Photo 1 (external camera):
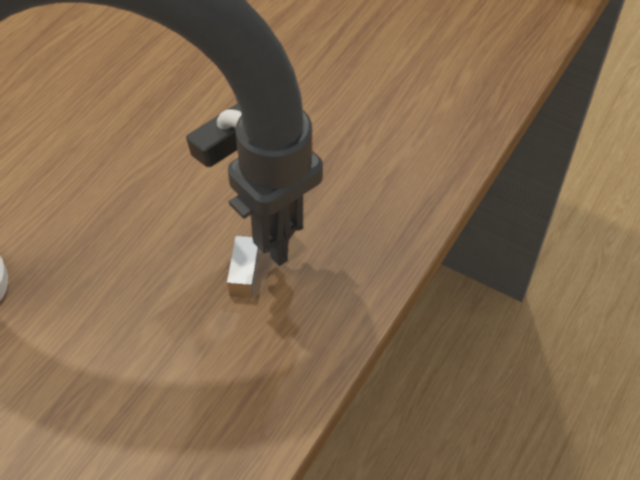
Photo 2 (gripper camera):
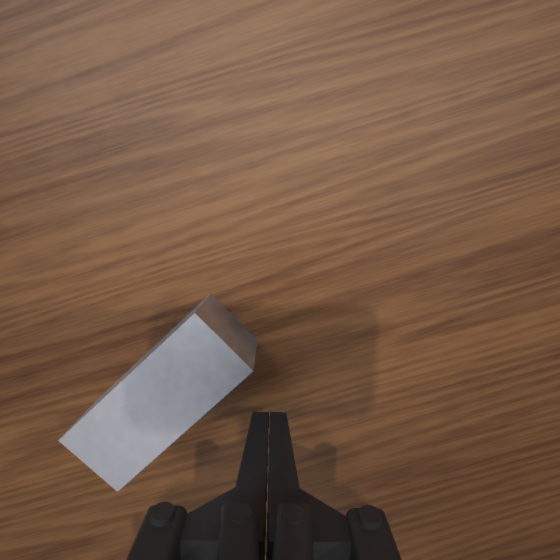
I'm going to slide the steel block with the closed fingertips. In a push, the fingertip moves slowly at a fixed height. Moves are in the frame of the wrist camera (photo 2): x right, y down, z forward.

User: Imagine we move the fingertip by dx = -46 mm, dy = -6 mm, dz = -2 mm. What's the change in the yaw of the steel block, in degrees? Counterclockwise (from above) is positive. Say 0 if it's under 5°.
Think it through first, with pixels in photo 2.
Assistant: The push goes from (268, 432) to (118, 416).
In photo 2, it goes mostly left.
The center of mass is at (167, 385).
The push's line passes below the center of mass.
Pushing left, below the center of mass, turns it clockwise.
Answer: -34

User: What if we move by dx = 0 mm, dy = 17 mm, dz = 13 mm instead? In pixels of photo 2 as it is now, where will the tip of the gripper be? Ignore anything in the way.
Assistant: (270, 467)

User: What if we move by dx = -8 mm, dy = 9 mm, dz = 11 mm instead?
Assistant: (247, 447)
